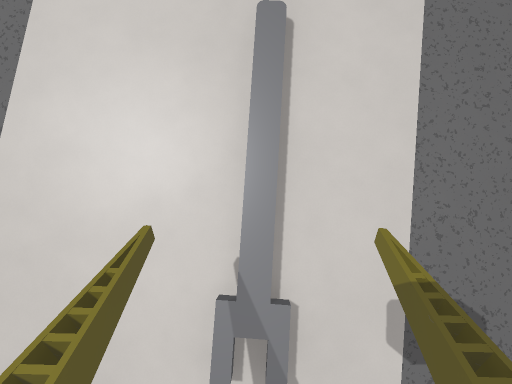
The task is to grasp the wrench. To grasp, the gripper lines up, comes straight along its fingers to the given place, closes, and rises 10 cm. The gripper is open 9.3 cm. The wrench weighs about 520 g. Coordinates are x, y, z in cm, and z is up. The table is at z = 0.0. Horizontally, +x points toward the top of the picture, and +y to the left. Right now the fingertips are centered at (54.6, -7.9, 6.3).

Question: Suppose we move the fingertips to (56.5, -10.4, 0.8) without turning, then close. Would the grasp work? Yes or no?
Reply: Yes

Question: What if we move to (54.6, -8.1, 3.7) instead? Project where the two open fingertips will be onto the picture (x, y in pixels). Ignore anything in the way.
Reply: (177, 230) and (358, 232)

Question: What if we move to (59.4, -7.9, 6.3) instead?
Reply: (157, 120) and (370, 121)

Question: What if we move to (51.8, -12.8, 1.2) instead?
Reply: (267, 276) and (426, 279)

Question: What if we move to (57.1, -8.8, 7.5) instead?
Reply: (167, 168) and (411, 169)

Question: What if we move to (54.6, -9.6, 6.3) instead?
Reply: (194, 232) and (419, 235)

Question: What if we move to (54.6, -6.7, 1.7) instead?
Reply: (165, 228) and (322, 230)

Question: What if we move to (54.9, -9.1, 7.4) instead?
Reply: (174, 225) and (422, 228)

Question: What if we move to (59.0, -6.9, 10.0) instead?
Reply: (78, 89) and (385, 89)
